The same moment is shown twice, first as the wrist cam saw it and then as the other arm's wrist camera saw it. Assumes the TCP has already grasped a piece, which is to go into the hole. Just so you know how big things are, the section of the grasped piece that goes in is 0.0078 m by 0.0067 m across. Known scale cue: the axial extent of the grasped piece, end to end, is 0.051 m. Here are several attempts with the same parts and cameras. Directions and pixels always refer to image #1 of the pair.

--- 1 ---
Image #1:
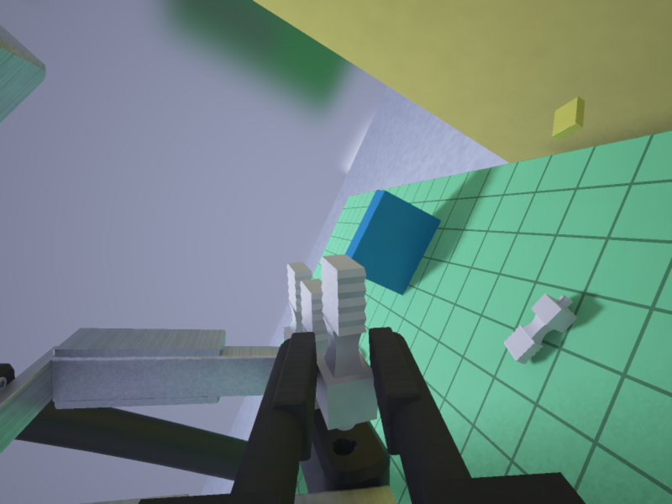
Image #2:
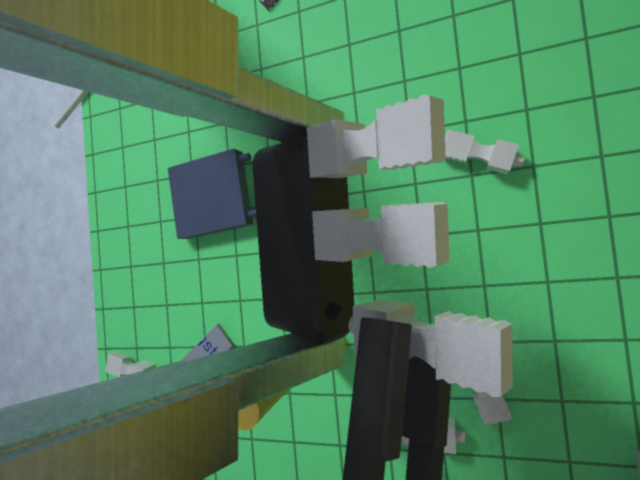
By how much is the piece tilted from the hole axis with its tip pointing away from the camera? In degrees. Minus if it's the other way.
0

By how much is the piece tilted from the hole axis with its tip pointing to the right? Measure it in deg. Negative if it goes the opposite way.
0

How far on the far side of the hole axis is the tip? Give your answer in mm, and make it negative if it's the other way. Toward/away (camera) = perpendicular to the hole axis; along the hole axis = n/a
-3

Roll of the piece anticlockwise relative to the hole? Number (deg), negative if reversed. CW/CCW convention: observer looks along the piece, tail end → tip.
-2

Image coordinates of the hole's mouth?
(342, 446)

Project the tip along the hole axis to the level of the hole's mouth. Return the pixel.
(345, 452)

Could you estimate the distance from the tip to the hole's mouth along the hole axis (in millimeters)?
11

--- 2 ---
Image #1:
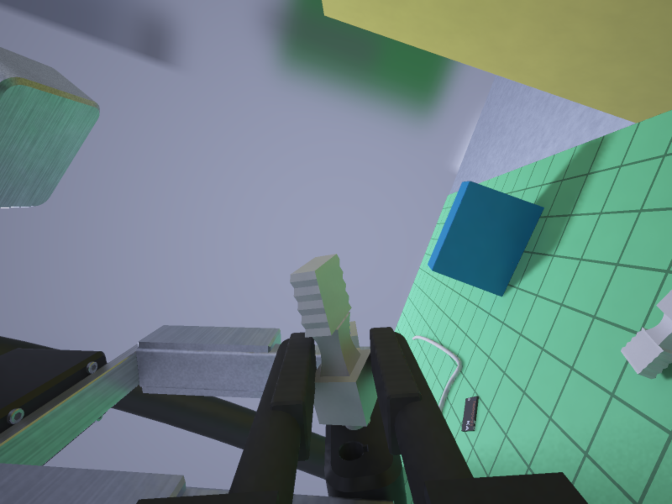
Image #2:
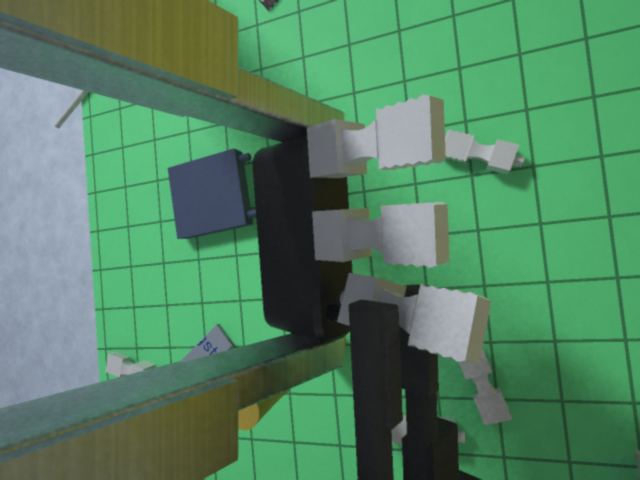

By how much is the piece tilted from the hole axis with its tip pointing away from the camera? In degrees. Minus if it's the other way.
1

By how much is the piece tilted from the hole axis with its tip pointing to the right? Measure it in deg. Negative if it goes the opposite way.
5

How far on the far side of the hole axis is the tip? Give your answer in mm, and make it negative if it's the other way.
5

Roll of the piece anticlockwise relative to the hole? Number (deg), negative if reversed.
-21

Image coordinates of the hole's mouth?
(351, 450)

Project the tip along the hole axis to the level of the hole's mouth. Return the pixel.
(358, 436)

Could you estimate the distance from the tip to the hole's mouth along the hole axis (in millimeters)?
5

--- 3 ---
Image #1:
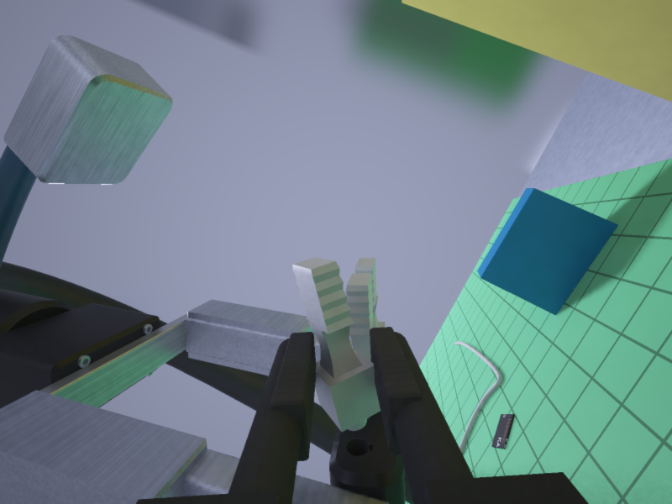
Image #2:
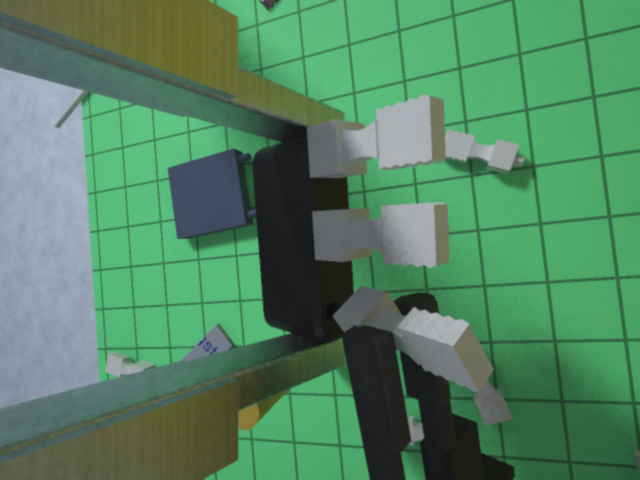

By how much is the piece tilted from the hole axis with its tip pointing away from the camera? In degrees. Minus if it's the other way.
-1

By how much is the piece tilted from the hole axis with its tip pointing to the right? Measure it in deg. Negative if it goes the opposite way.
11

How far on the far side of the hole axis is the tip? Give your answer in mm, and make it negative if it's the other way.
0

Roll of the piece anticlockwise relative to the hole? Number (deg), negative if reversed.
34

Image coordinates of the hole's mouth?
(357, 446)

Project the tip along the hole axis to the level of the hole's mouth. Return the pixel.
(357, 446)

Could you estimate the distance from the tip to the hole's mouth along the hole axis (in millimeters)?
8
